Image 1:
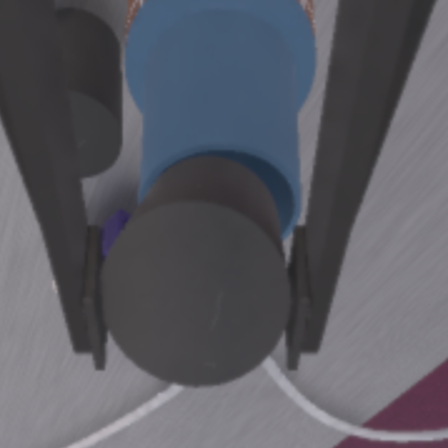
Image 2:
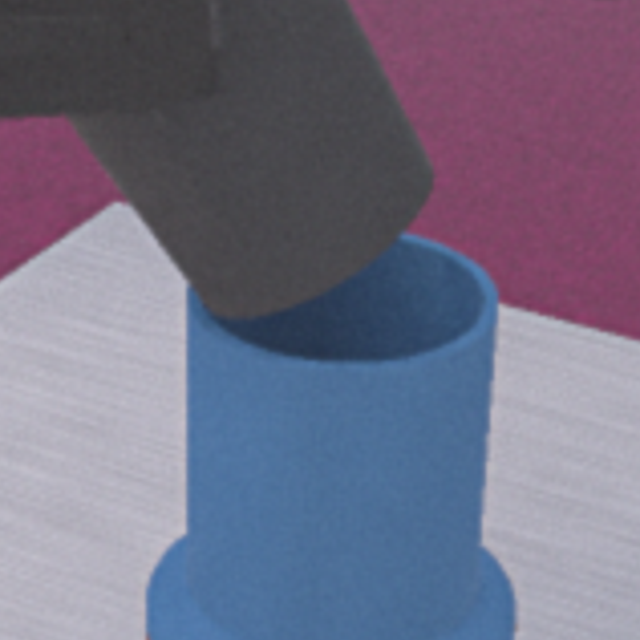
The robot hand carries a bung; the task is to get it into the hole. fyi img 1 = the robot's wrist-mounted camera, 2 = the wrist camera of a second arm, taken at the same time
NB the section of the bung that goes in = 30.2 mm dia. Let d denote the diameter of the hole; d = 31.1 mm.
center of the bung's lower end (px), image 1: (208, 232)
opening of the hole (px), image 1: (220, 210)
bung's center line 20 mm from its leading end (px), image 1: (201, 267)
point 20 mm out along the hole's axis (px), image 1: (220, 288)
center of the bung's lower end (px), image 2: (315, 231)
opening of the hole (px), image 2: (342, 293)
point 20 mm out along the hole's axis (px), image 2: (348, 123)
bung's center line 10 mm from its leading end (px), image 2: (269, 156)
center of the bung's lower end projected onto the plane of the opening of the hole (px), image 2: (313, 302)
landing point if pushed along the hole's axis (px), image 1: (209, 199)

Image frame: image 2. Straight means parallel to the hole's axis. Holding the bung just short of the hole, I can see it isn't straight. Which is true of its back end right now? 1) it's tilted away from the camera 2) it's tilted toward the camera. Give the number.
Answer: 2

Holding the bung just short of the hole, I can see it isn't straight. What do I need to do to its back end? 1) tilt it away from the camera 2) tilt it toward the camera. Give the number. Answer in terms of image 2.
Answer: 1

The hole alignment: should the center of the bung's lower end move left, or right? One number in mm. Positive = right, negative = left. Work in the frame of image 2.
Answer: 3.1

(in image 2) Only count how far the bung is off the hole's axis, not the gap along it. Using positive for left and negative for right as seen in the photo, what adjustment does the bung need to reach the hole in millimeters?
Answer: -3.1 mm

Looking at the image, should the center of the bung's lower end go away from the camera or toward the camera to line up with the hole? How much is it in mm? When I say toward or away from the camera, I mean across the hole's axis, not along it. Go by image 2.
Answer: away, 2.1 mm

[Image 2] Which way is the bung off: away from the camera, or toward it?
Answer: toward

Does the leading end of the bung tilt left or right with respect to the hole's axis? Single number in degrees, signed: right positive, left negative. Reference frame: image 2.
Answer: 30

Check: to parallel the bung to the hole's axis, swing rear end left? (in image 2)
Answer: no

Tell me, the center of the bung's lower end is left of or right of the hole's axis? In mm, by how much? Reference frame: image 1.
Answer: left, 2.3 mm

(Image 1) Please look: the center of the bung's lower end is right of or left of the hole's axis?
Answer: left
